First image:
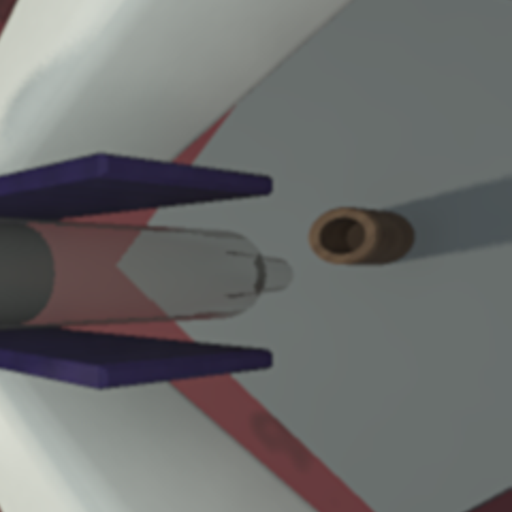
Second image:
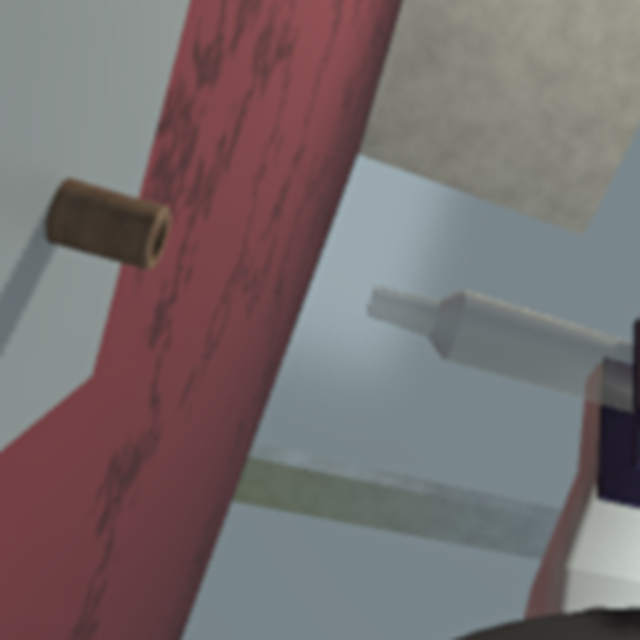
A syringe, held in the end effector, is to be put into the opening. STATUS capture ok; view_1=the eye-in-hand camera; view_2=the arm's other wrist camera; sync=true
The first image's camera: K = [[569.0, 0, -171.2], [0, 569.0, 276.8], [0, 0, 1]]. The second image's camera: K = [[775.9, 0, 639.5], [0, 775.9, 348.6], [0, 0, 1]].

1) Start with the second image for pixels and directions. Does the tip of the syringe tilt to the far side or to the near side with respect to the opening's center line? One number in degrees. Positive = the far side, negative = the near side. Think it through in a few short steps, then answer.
If it were straight, the syringe would be seen about 92° from end-on
It's seen about 92° from end-on
Its tail end leans 92 - 92 = 0°
Final answer: 0
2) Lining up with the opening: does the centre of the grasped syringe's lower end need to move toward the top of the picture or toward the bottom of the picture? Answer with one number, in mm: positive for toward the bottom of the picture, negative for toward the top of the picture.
0.2
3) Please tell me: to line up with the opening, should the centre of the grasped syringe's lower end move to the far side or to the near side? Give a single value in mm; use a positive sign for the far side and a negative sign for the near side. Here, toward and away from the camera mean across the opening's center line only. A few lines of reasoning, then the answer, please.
The second image: tip at (370, 300), opening at (159, 239)
The first image: tip at (273, 274), opening at (341, 235)
Let g be the gap along the axis, d the offset away from the second image's camera, and s the offset downward in the second image
s ≈ -0.2 mm
In the second image it looks 25.4 mm out along the axis: 0.98 g + 0.19 d = 25.4
In the first image it looks 5.3 mm across the axis (down is positive): -0.7 d - 0.72 s = 5.3
Solving: g = 27.3 mm, d = -7.4 mm
Final answer: 7.4
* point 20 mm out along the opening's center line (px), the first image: (267, 231)
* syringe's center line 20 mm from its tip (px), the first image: (170, 274)
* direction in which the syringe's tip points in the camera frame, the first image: [0.90, 0.00, 0.43]
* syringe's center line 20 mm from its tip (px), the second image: (509, 341)
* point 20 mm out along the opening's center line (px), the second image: (315, 285)
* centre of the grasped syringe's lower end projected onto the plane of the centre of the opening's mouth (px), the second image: (147, 234)
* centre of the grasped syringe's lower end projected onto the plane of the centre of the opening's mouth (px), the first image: (379, 275)
